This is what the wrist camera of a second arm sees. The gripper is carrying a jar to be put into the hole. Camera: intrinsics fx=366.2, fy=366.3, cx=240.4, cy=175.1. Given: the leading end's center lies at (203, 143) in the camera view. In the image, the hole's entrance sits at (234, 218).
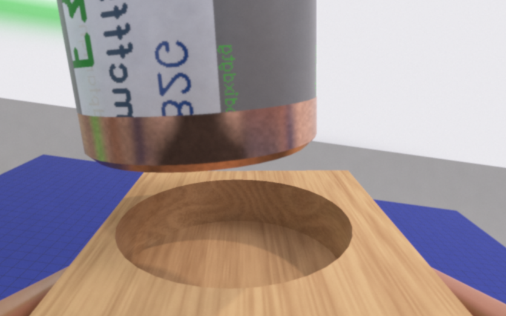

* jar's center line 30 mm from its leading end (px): (193, 18)
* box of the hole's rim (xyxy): [115, 179, 351, 287]
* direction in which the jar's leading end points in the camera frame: [0.06, 0.96, 0.29]
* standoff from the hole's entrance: 18.8 mm
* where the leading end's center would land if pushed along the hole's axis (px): (206, 209)

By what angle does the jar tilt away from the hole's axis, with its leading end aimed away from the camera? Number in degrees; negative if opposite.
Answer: -2.7

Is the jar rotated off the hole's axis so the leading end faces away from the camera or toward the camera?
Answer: toward

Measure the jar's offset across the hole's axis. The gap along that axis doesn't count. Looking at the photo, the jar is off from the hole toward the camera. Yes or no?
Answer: No

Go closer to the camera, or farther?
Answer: Closer.

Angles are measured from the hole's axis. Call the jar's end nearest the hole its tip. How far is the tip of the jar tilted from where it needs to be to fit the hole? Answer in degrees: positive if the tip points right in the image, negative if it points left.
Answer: +2.6°

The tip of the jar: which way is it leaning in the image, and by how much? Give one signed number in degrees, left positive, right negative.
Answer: -2.6°
